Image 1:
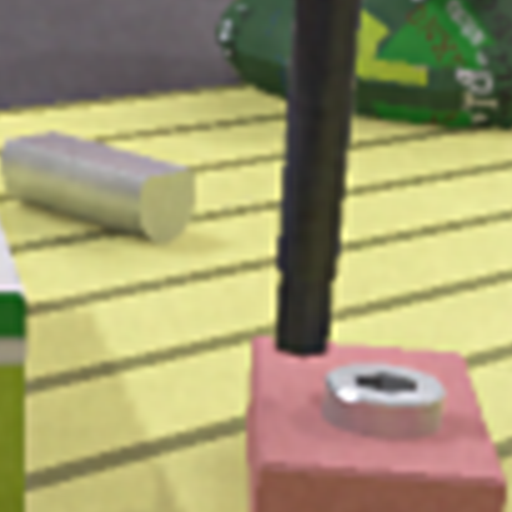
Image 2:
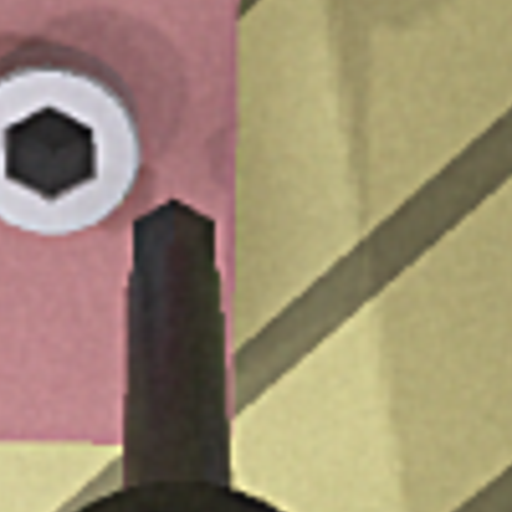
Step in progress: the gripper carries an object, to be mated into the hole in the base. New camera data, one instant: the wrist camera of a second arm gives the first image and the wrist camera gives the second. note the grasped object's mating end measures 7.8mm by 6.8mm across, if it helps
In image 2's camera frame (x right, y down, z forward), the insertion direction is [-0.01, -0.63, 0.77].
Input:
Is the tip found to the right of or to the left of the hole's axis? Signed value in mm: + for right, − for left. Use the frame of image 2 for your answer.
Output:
11
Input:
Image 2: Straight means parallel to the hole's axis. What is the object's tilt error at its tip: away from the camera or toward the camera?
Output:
The tip is off by 4° away from the camera.
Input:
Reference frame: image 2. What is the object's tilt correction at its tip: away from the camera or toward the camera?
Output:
The tip needs 4° toward the camera.
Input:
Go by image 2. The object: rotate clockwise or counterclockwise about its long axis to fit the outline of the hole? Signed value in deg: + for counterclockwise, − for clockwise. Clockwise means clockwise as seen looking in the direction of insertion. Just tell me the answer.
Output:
-1
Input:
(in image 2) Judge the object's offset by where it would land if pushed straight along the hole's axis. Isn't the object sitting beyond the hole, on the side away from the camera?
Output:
Yes
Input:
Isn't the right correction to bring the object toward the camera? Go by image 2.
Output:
Yes
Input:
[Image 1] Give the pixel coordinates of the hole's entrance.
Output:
(385, 382)
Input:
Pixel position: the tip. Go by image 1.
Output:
(300, 348)
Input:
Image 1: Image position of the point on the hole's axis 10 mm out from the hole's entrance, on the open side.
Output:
(393, 301)
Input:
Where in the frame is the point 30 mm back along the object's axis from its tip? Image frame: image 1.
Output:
(320, 103)
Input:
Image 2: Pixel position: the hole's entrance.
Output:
(50, 154)
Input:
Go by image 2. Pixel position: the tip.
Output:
(173, 240)
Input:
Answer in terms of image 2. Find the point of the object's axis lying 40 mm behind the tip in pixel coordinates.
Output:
(176, 458)
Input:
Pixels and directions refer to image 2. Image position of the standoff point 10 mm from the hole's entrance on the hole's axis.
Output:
(45, 207)
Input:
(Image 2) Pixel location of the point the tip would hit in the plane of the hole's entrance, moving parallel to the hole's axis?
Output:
(174, 233)
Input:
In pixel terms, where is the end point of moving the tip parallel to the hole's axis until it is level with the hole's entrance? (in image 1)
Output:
(299, 358)
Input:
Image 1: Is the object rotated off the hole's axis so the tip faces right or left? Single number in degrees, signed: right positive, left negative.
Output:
0
